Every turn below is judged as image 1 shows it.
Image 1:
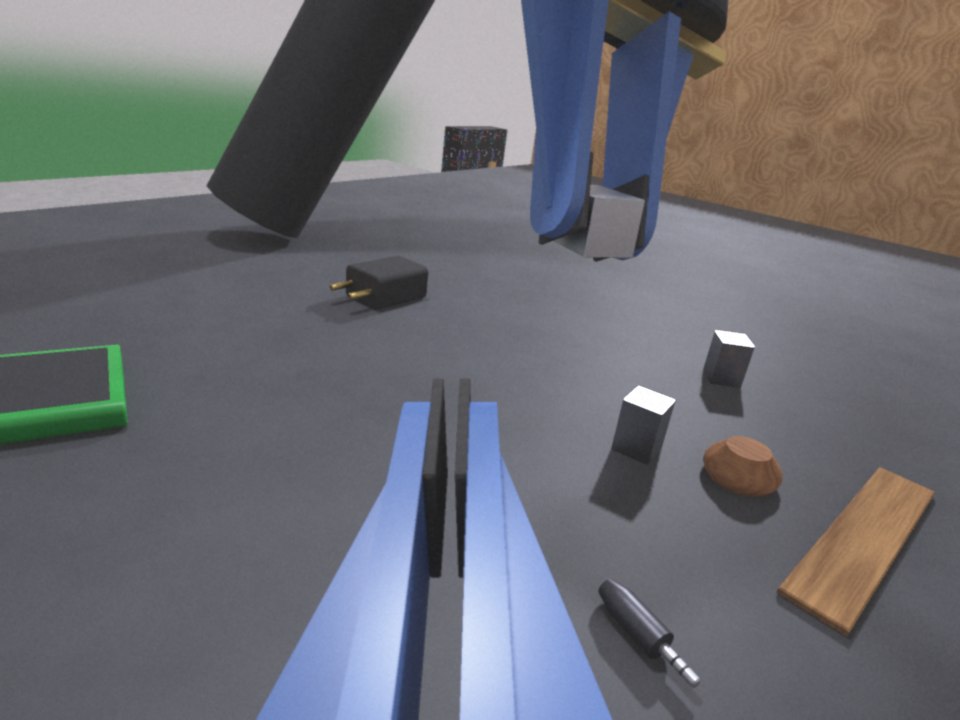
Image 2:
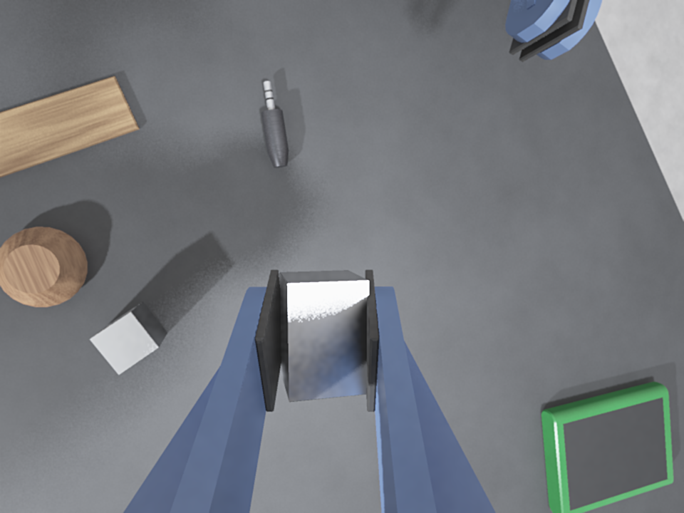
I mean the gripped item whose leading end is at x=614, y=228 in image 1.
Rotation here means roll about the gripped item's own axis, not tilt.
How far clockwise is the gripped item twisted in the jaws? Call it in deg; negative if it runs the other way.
-14
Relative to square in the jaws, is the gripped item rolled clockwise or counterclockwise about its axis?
Counterclockwise
